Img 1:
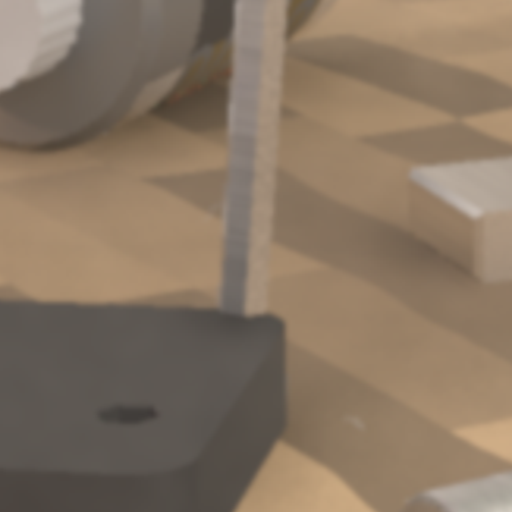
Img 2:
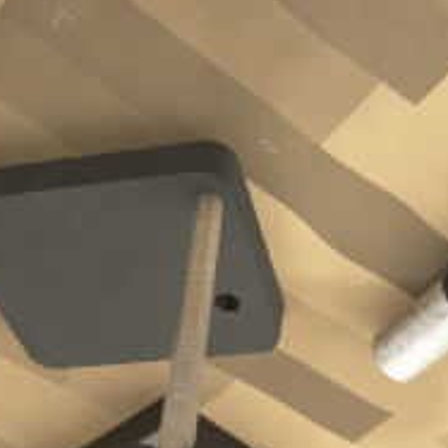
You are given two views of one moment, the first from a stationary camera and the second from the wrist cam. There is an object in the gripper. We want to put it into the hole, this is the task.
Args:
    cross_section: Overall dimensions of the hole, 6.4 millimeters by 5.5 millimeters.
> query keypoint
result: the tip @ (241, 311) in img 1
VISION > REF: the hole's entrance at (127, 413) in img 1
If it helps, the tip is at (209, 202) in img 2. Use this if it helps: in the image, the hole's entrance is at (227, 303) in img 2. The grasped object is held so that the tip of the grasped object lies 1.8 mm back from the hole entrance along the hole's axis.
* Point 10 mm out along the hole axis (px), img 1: (123, 316)
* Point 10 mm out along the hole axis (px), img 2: (220, 334)
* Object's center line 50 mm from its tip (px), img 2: (184, 383)
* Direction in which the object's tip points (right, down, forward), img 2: [-0.02, -0.74, 0.67]
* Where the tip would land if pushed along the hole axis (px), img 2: (210, 197)
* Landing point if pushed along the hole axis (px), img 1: (241, 327)
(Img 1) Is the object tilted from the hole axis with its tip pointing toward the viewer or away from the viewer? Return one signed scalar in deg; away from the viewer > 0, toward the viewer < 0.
+1.0
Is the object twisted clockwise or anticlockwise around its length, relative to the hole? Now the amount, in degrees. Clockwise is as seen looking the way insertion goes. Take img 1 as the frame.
Unclear from this view: somewhere between 30.0° clockwise and 2.0° clockwise. I'd look again from closer, or from another side.
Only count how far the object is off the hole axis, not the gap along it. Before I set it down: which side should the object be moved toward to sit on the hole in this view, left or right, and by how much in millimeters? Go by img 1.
Left, 12.0 millimeters
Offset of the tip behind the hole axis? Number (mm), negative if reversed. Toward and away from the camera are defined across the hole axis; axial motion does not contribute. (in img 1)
+27.3
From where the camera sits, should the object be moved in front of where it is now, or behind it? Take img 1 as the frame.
in front
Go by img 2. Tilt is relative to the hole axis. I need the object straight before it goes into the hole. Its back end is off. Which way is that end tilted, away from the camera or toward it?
Toward the camera.
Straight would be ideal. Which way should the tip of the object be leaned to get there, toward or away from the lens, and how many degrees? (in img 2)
Toward the lens, 2.6°
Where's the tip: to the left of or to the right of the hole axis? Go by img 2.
Left
